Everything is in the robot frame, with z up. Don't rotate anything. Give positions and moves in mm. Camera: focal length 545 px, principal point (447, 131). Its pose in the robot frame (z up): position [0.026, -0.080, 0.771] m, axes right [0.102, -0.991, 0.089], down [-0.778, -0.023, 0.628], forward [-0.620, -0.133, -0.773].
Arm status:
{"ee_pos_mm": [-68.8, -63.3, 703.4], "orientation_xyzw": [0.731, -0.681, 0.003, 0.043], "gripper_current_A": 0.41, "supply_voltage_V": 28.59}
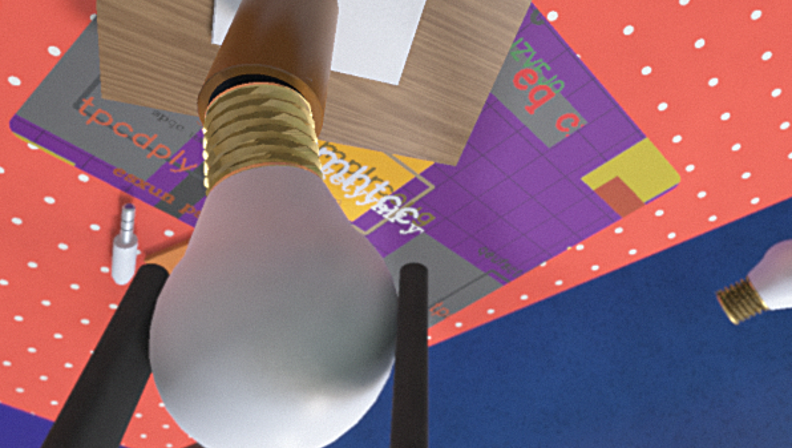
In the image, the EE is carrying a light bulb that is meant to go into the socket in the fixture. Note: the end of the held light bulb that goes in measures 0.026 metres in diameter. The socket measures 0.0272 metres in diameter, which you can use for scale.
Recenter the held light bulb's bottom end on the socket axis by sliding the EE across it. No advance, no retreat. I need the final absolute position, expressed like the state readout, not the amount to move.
[-75.4, -61.7, 703.4]

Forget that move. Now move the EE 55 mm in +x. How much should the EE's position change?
[55.0, 0.0, 0.0]
